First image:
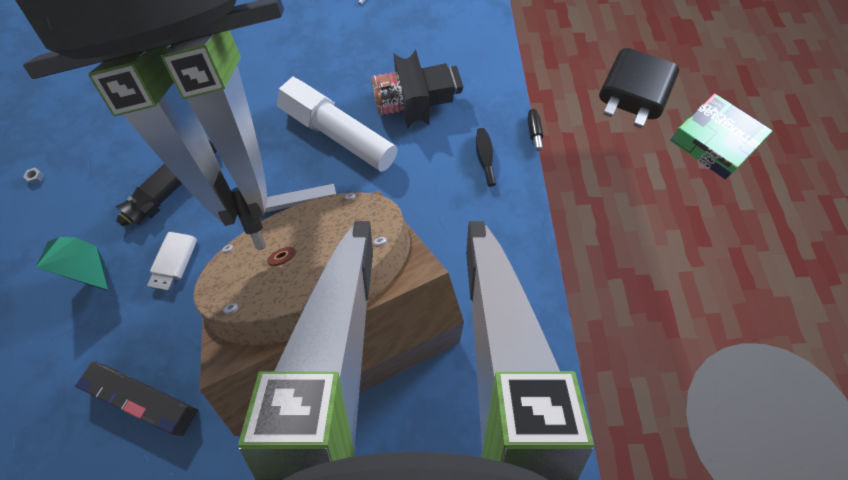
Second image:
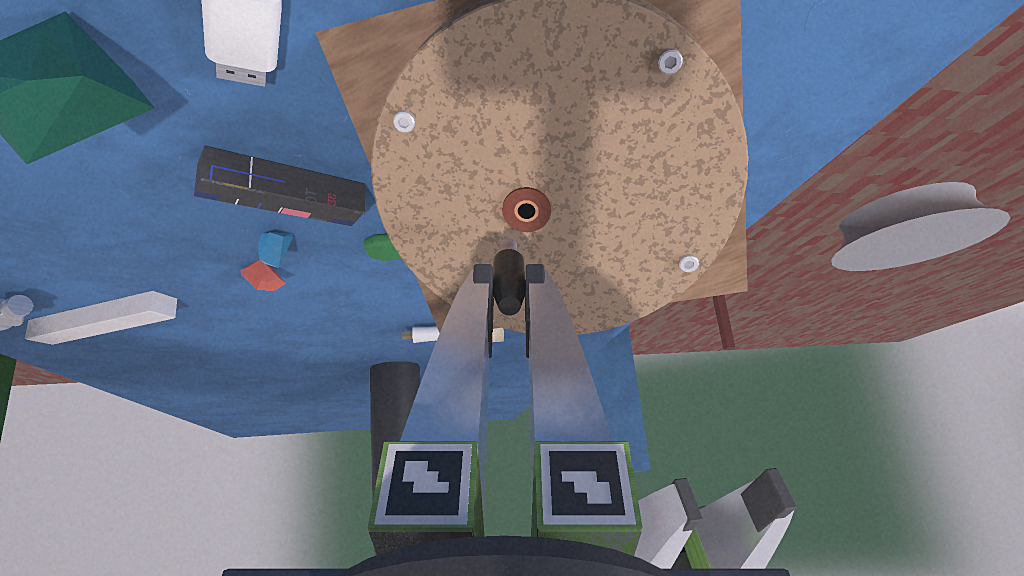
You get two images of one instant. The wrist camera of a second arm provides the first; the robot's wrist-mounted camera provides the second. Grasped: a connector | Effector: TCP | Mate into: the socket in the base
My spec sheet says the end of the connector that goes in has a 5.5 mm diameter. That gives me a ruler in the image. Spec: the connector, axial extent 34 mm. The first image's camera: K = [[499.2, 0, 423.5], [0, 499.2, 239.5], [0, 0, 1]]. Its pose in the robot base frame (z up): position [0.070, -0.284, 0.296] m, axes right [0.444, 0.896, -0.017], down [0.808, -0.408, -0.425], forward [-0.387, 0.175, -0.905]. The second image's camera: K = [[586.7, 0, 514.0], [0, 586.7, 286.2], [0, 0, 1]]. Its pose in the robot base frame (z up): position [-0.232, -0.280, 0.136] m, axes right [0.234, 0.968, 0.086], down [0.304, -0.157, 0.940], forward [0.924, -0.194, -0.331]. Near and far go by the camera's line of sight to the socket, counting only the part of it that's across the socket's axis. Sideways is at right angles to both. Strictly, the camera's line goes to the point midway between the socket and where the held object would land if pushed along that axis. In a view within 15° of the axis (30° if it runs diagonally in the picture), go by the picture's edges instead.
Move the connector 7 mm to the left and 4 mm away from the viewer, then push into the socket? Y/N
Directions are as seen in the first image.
No. That move goes the wrong way. Swing the connector's tail end 5° to the left, pivoting on its tip. Move the connector 7 mm to the right and 4 mm away from the viewer. Then push it straight in.
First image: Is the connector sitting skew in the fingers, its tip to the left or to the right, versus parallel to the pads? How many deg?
left, 1°
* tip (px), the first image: (261, 248)
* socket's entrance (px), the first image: (281, 255)
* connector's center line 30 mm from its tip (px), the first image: (240, 196)
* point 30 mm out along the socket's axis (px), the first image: (256, 208)
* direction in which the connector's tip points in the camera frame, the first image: [0.19, 0.86, 0.48]
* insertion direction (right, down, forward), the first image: [0.27, 0.82, 0.51]
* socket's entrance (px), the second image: (526, 211)
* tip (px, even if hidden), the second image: (508, 244)
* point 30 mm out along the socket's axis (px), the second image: (521, 261)
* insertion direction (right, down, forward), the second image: [0.07, -0.58, 0.81]
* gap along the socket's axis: 11 mm
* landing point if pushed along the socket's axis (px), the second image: (510, 227)
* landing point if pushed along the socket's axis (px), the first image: (270, 264)
